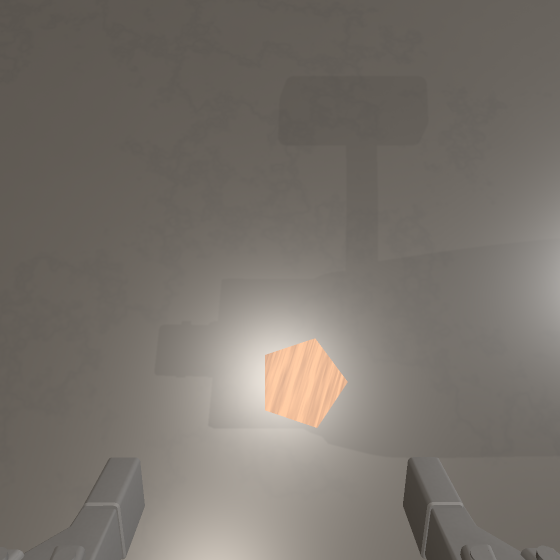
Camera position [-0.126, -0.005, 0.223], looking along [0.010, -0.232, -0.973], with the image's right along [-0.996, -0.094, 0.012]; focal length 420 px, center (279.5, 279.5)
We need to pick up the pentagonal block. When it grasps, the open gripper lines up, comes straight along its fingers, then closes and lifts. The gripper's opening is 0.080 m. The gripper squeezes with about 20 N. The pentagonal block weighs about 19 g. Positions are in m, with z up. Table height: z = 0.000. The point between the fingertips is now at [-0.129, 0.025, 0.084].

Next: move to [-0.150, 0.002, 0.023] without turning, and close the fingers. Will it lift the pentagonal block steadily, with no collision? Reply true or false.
true

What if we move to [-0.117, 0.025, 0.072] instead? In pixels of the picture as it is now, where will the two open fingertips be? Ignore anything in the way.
[116, 470] and [356, 470]

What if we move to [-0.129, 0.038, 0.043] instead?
[169, 493] and [373, 492]

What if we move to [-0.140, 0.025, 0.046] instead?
[198, 462] and [402, 462]

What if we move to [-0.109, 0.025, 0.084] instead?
[78, 476] and [340, 475]
